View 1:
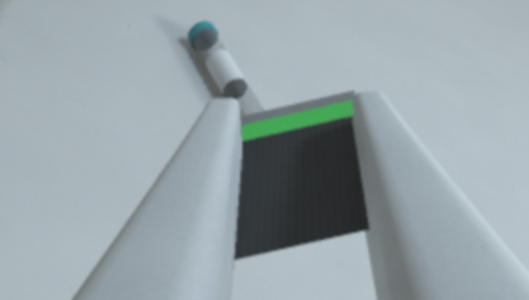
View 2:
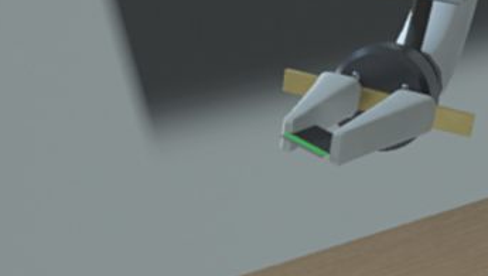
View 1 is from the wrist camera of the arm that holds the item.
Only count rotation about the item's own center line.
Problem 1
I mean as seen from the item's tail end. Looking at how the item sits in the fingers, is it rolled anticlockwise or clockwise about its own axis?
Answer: Anticlockwise
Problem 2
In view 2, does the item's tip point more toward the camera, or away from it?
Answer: Toward
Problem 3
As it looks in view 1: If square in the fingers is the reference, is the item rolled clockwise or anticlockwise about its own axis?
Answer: Anticlockwise
